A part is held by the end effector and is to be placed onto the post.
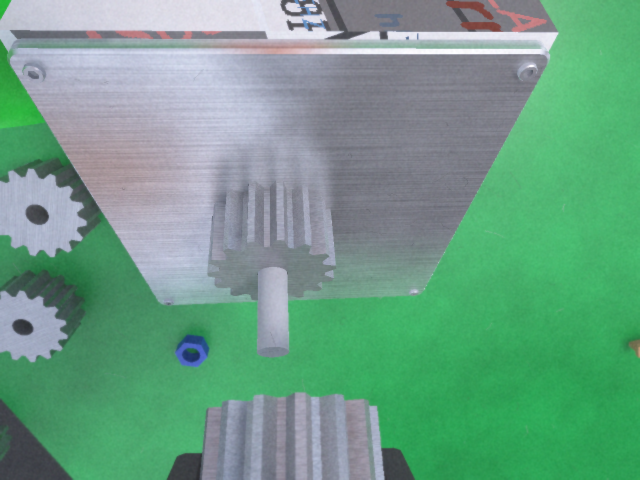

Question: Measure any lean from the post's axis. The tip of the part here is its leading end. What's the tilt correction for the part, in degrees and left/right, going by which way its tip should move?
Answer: 1.5° left
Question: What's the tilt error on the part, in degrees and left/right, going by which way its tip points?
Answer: 1.5° right
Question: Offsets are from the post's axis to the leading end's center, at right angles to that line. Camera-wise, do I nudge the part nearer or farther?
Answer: farther
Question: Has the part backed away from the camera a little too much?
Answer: No
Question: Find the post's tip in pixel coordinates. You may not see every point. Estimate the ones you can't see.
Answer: [273, 352]
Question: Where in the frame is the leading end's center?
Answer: [292, 413]
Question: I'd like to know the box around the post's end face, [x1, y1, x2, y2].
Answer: [257, 346, 289, 357]
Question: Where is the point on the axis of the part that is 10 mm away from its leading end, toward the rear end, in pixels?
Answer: [292, 456]
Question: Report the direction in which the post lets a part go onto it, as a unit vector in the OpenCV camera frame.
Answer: [-0.06, -0.84, 0.53]
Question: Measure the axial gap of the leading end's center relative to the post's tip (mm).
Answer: 21
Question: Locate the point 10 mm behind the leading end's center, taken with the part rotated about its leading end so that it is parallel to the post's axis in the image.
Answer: [293, 456]
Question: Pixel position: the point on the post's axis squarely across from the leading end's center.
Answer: [273, 424]
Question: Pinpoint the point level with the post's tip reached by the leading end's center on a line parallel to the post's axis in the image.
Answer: [290, 334]
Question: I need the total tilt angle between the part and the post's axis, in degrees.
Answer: 1.5
